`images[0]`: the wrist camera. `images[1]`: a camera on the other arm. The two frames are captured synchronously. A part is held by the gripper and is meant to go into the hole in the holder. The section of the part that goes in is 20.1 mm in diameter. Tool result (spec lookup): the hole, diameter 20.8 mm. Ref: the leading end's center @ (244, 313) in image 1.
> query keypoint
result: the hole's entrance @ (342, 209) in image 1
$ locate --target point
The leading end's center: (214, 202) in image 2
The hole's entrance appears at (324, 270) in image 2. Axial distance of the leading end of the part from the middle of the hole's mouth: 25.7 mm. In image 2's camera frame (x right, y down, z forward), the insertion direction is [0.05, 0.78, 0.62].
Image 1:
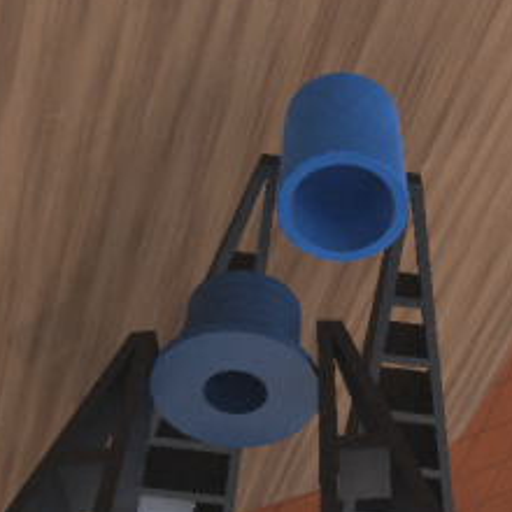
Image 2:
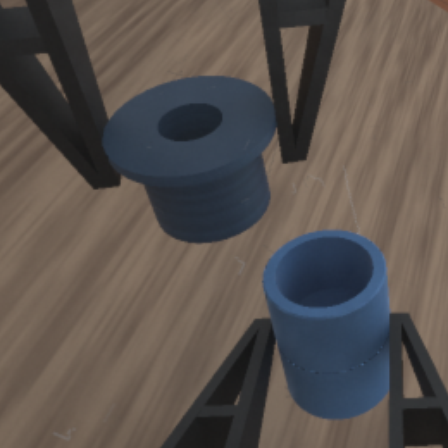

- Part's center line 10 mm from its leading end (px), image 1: (239, 356)
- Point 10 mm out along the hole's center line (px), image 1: (342, 239)
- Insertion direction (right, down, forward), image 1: [0.03, -0.51, 0.86]
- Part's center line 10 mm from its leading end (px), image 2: (201, 159)
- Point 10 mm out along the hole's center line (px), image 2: (318, 235)
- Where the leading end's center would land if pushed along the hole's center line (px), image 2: (241, 299)
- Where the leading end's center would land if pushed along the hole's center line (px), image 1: (255, 229)

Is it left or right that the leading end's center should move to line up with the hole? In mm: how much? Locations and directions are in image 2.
17.7 mm right

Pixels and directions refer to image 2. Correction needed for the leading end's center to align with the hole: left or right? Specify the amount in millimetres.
17.7 mm right

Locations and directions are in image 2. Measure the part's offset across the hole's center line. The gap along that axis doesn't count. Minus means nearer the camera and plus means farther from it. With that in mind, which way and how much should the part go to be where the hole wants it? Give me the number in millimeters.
+2.7 mm

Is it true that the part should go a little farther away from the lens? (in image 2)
Yes

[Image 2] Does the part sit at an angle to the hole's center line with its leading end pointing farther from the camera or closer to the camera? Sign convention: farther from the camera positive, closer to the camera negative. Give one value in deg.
4

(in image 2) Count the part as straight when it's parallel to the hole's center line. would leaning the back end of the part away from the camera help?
yes

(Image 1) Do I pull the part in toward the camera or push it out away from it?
Pull it in toward the camera, 6.1 mm.
